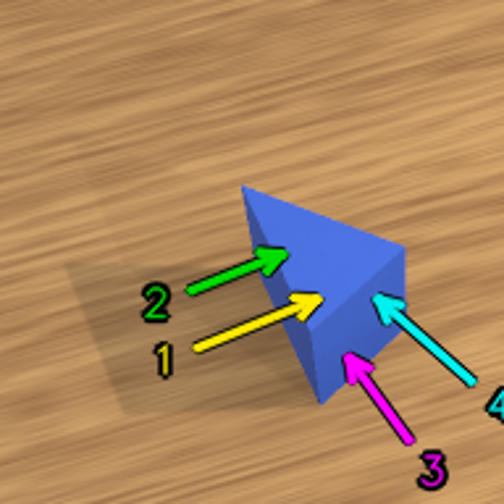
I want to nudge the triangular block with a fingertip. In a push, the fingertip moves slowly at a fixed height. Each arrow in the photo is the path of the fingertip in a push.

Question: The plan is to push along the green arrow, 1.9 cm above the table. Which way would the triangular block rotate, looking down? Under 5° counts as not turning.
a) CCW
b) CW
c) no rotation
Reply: b
